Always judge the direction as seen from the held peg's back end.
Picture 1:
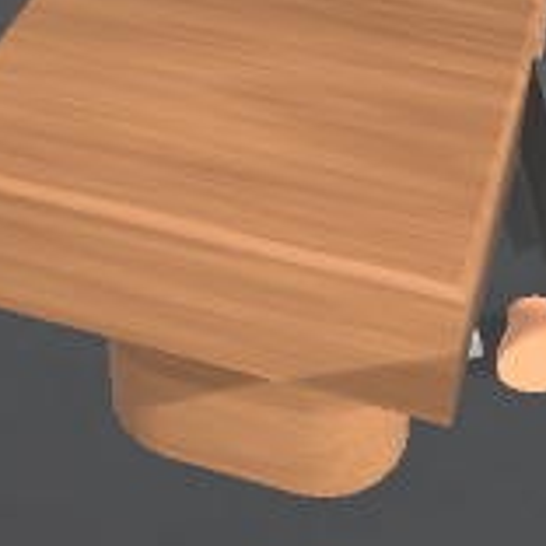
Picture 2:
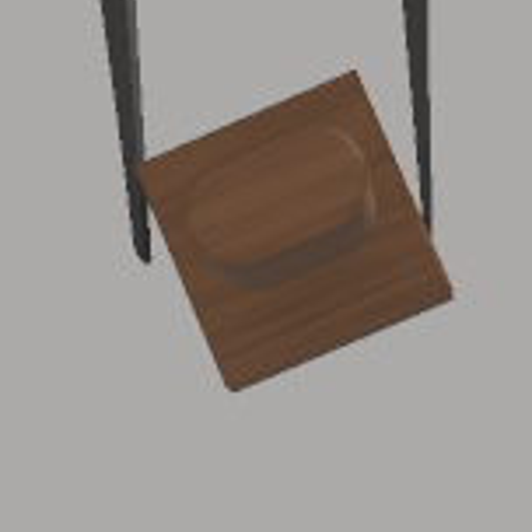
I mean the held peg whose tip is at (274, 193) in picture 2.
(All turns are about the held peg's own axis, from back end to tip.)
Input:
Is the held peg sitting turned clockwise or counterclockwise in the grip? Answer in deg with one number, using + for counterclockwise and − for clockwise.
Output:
-18

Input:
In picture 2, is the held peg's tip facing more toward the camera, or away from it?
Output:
toward

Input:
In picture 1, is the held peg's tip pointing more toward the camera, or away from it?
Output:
away

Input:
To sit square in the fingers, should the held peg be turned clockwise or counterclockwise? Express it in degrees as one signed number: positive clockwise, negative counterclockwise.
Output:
-18
